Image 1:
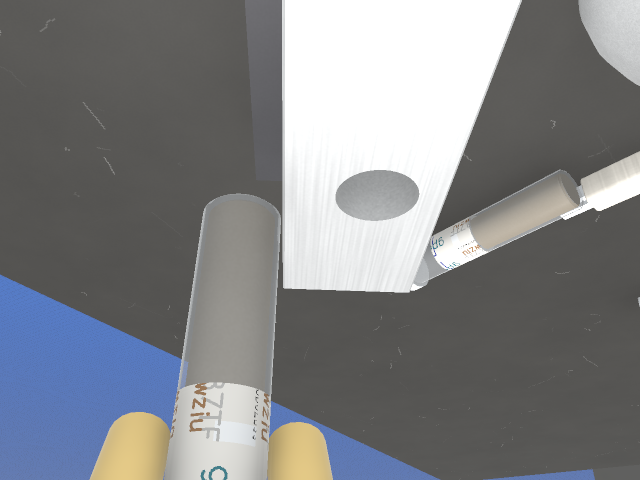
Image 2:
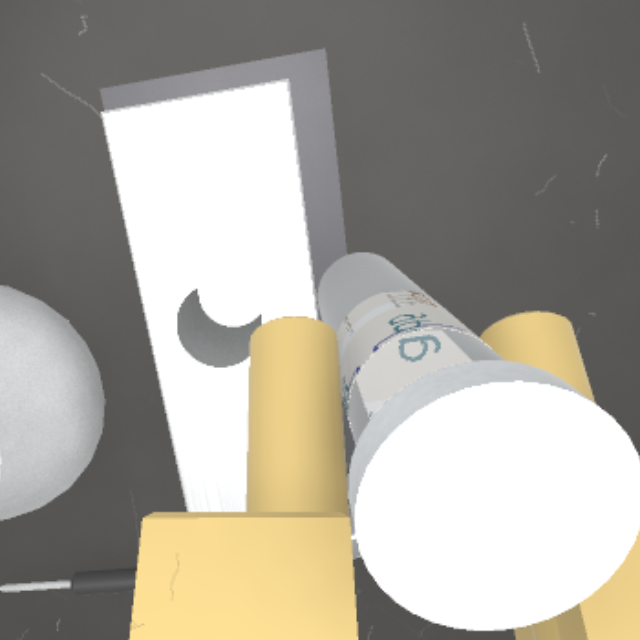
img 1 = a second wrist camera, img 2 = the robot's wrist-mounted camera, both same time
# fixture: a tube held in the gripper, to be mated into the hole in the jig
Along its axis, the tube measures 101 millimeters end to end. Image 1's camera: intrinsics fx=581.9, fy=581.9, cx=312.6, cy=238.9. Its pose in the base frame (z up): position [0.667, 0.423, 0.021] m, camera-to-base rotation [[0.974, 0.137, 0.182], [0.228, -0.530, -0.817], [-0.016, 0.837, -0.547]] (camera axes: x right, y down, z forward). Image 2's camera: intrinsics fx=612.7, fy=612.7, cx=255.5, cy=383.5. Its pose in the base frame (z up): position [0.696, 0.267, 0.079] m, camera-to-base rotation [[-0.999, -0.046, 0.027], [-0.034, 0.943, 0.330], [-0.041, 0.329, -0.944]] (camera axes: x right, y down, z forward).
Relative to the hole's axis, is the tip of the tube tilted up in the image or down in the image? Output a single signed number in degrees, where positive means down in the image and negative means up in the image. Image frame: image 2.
0
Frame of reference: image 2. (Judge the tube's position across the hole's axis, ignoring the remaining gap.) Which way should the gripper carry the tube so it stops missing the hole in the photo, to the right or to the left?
It should carry it to the left.
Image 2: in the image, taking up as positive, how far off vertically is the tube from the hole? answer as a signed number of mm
+9.3 mm
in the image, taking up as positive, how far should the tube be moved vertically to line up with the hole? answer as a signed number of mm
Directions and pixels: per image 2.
-9.3 mm
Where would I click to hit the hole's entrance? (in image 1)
(377, 196)
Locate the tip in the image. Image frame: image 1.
(242, 214)
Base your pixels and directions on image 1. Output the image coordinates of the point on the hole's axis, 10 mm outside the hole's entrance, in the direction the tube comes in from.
(378, 227)
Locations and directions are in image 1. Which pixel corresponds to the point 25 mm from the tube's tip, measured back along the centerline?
(234, 298)
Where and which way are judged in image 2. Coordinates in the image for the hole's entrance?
(219, 326)
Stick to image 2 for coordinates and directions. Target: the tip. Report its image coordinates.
(359, 294)
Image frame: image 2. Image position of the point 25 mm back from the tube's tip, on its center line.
(374, 318)
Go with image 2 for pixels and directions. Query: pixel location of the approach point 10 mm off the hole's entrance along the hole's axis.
(215, 336)
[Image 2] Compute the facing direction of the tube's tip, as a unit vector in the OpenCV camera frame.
[0.04, -0.33, 0.94]
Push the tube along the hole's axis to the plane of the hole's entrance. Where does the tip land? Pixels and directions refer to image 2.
(357, 291)
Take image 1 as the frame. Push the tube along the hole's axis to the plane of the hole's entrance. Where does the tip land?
(244, 200)
